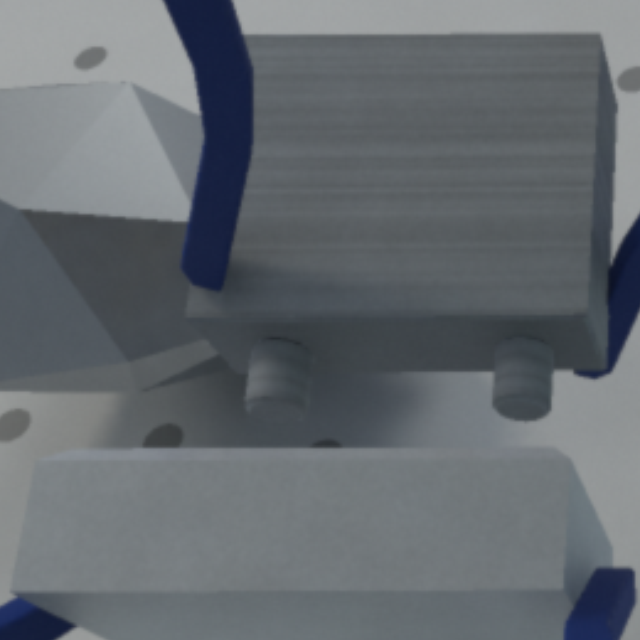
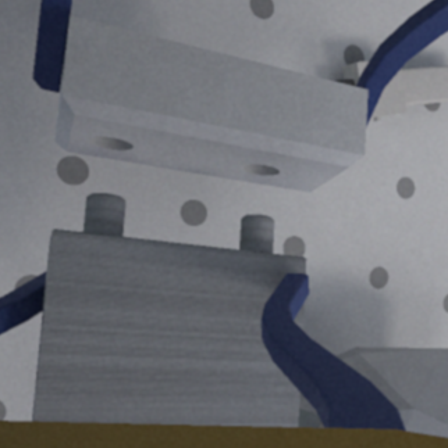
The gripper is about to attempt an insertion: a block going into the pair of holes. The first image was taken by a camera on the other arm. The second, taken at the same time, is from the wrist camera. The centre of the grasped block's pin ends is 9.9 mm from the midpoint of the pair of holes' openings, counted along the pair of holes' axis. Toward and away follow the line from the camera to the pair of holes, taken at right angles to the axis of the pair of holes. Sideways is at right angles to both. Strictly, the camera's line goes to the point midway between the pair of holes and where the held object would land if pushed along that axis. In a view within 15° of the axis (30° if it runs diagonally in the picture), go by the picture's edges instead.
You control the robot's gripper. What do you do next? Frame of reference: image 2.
It's lined up and straight, so slide it straight in.
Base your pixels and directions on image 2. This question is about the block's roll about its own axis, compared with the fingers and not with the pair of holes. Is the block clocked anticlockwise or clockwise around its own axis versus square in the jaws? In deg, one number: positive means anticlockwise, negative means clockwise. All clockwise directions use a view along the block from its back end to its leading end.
-30
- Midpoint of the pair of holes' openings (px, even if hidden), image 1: (390, 493)
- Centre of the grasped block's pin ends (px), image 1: (398, 412)
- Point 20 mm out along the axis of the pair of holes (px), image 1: (407, 333)
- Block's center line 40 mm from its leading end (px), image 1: (426, 116)
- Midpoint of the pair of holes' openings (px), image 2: (189, 157)
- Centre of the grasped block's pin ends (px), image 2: (186, 207)
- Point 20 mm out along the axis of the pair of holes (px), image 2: (181, 258)
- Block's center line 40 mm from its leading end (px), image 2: (170, 416)
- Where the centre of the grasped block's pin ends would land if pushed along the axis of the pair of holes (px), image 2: (190, 157)
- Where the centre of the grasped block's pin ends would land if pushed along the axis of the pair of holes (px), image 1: (390, 494)
